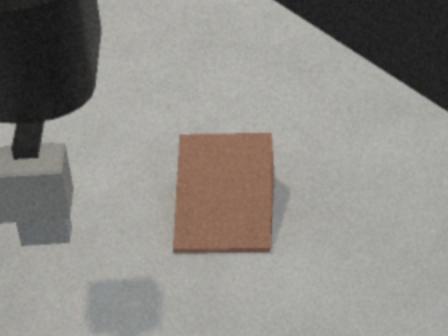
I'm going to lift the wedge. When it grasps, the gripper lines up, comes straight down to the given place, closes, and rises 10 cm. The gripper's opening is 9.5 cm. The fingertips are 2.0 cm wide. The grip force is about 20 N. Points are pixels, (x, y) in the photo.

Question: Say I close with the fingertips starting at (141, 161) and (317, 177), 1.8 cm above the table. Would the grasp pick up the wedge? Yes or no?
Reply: Yes
